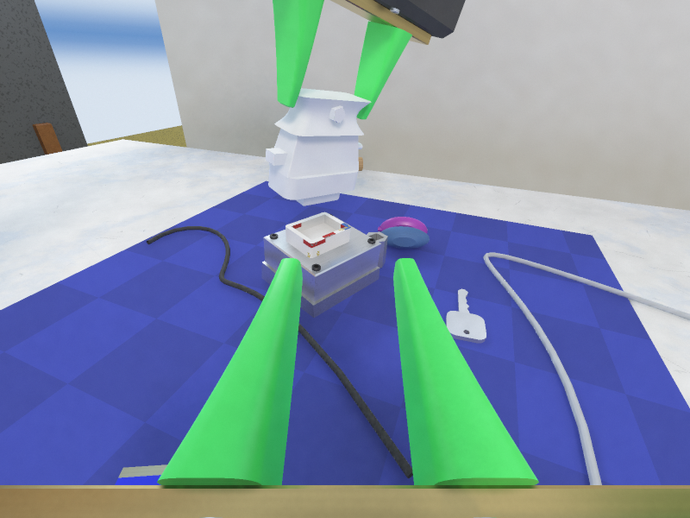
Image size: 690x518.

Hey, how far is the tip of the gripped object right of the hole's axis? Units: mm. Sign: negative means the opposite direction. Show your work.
Leading end at [312, 196], hole at [318, 226]
Gap along the axis ≈ 23.7 mm
Pushed straight in, it lands at [311, 226]
Its miss has a component of 7.7 px left
Scale that way ≈ 1.39 px/mm
Offset = 7.7 / 1.39 = 5.5 mm
Answer: -5.5

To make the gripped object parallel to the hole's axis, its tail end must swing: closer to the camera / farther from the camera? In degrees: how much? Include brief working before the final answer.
If it were straight, the gripped object would be seen about 65° from end-on
It's seen about 66° from end-on
Its tail end leans 66 - 65 = 1° farther from the camera, so its leading end points closer to the camera
Answer: closer, 1°

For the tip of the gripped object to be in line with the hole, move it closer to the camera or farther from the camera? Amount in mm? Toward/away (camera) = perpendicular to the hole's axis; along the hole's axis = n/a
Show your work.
Leading end at [312, 196], hole at [318, 226]
Gap along the axis ≈ 23.7 mm
Pushed straight in, it lands at [311, 226]
Its miss has a component of 0.8 px closer to the camera
Scale that way ≈ 0.69 px/mm
Offset = 0.8 / 0.69 = 1.2 mm
Answer: farther, 1.2 mm

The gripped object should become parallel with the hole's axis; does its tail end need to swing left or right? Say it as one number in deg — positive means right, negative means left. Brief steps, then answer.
Leading end at [312, 196]
50 mm back along its center line: [323, 119]
If it were straight, that would be at [315, 118]
The difference has a component of 8.4 px right
At about 1.69 px/mm, that's 8.4 / 1.69 = 5.0 mm
Its tail end leans asin(5.0 / 50) = 6° that way, so its leading end points left
Answer: -6

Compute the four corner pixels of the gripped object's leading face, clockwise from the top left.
[286, 193], [319, 188], [337, 200], [303, 206]

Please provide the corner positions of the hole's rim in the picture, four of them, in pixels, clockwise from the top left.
[291, 226], [324, 214], [345, 226], [311, 240]

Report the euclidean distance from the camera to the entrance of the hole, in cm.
23.8 cm

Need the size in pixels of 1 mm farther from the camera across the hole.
0.7
